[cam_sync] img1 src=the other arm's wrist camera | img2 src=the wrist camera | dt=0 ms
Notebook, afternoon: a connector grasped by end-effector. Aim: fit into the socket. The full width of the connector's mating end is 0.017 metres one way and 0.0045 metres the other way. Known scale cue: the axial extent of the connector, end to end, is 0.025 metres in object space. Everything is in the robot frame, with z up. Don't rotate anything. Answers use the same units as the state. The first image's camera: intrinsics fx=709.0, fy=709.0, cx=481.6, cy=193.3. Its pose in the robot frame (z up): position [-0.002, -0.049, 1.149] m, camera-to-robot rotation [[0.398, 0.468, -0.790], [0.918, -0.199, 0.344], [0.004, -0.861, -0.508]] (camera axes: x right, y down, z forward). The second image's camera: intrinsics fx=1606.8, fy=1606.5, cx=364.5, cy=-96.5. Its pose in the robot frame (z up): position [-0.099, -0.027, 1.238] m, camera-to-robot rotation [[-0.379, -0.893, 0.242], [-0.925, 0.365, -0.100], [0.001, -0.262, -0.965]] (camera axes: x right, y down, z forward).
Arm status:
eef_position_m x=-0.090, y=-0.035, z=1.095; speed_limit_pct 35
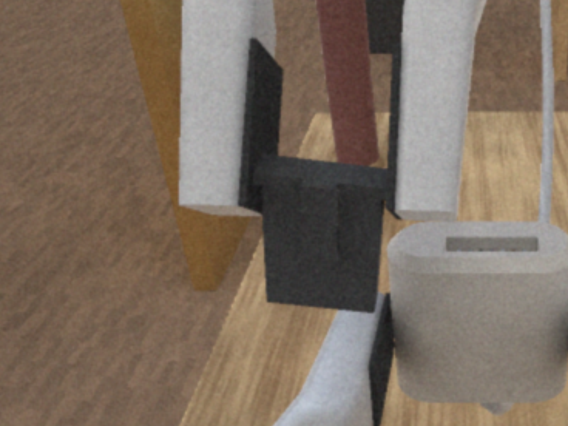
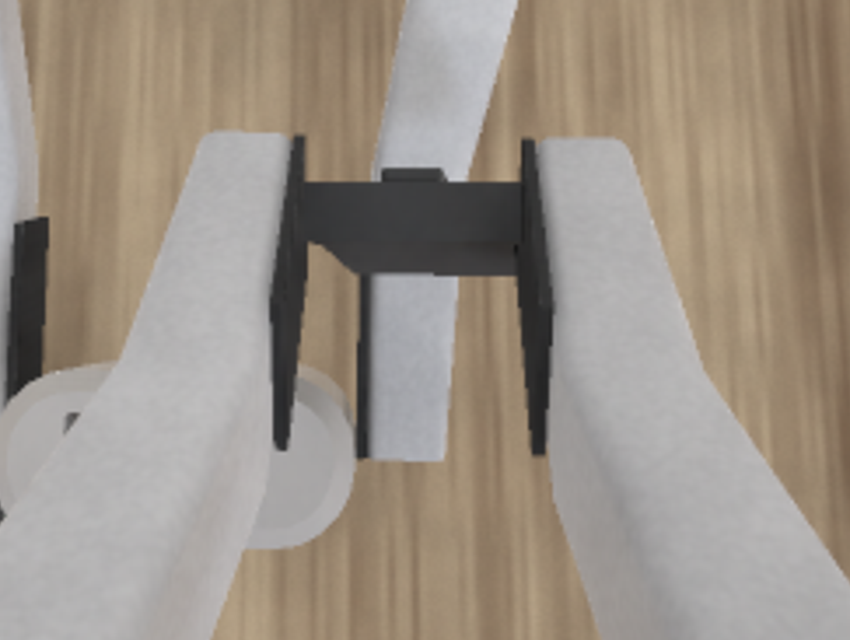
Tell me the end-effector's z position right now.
1.095

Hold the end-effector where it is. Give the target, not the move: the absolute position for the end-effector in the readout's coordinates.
x=-0.090, y=-0.035, z=1.095

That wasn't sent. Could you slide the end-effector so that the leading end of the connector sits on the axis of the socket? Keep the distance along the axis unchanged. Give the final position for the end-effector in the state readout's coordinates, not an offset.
x=-0.096, y=-0.003, z=1.095
